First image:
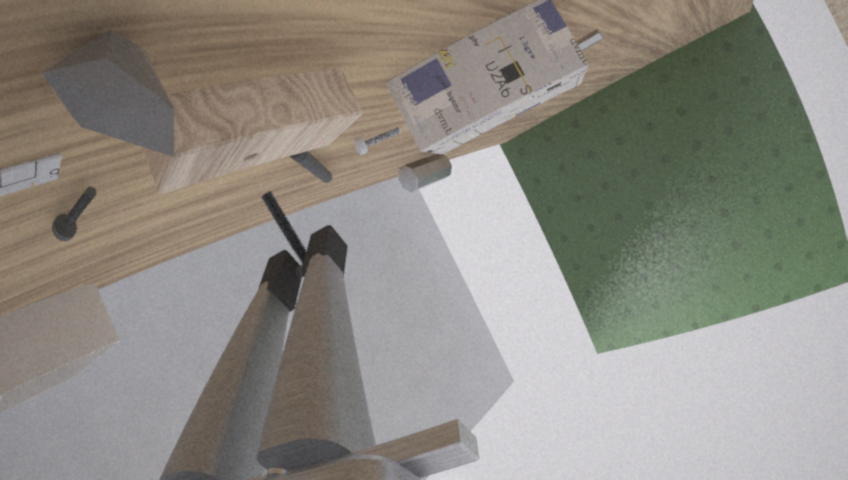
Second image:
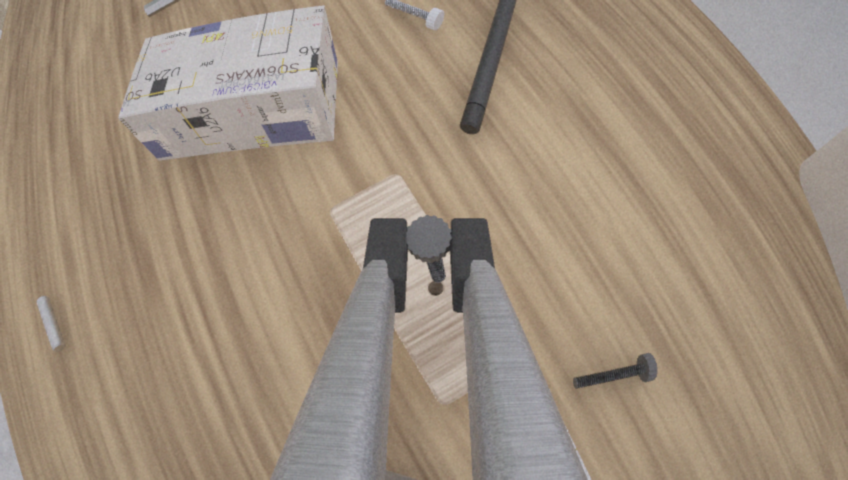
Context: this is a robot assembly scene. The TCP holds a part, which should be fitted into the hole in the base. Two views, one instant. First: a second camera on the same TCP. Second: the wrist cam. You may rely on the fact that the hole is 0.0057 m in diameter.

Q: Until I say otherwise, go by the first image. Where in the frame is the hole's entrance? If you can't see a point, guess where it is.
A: (251, 157)

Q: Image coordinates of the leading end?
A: (266, 194)

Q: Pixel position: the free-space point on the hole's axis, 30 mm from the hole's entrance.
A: (282, 226)

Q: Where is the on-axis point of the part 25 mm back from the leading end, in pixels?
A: (299, 249)

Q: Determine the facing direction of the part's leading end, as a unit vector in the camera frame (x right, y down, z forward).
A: [-0.53, -0.84, -0.05]

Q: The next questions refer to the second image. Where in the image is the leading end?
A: (438, 275)

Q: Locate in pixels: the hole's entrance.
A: (435, 287)

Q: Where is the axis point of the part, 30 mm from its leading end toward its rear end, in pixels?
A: (429, 242)

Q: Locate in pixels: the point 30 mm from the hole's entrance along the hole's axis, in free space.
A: (437, 264)

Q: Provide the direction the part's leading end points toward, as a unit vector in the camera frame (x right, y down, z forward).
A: [0.09, 0.36, 0.93]

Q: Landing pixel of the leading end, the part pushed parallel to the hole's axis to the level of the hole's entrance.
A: (437, 287)

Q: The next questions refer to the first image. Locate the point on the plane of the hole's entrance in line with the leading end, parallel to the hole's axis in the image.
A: (250, 158)

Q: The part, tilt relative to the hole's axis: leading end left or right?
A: Left

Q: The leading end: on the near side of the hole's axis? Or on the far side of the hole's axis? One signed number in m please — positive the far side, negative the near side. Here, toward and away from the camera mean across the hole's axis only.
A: 0.0004

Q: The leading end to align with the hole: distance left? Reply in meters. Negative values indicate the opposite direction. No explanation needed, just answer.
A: -0.0004
